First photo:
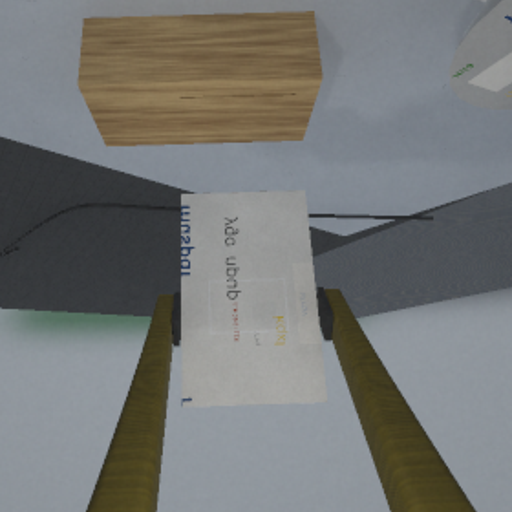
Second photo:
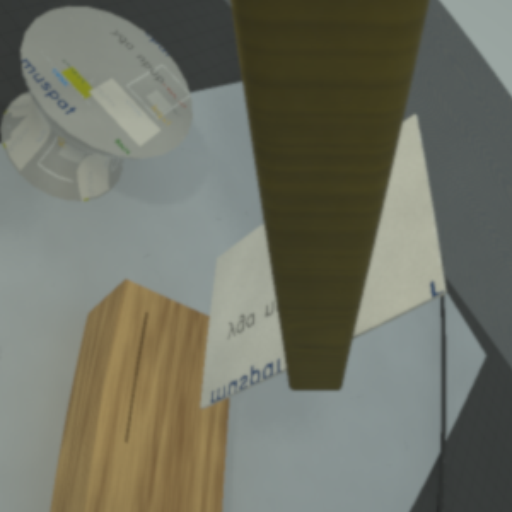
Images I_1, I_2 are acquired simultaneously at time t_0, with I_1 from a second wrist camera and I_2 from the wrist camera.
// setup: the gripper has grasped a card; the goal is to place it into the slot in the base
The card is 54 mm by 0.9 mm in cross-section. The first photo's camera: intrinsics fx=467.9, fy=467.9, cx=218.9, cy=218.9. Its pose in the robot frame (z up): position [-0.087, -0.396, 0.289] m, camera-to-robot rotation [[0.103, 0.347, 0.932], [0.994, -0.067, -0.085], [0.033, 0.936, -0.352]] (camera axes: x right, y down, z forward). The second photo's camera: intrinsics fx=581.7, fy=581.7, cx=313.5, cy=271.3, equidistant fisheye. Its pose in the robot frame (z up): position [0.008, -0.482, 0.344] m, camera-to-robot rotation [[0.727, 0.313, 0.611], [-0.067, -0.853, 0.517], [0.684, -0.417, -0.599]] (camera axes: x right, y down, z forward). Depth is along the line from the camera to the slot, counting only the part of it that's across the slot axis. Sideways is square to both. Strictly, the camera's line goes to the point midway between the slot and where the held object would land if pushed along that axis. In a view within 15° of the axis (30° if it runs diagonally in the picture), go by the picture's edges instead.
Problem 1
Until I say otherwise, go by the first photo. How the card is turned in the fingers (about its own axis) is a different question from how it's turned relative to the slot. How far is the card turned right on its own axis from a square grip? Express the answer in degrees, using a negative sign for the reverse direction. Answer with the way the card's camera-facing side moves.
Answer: 0
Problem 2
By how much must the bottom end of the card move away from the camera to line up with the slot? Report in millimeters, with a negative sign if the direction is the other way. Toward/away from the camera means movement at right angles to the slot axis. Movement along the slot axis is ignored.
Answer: 0.0
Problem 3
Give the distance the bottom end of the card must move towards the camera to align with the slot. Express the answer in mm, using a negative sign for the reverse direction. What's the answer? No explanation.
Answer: 0.0
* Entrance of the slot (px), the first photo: [237, 96]
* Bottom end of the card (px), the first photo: [243, 192]
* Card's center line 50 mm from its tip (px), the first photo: [249, 307]
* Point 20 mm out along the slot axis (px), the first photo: [239, 133]
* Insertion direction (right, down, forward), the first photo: [-0.03, -0.94, 0.35]
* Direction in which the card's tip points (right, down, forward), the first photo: [-0.03, -0.94, 0.35]
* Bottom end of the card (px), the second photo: [209, 328]
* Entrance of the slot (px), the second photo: [136, 374]
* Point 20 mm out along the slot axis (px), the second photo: [162, 358]
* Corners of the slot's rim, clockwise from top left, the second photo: [145, 314], [147, 315], [128, 440], [125, 439]
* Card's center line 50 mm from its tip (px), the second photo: [319, 260]
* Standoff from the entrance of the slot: 49.6 mm
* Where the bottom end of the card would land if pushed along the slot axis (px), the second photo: [136, 374]
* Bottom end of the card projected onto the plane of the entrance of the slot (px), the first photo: [237, 96]
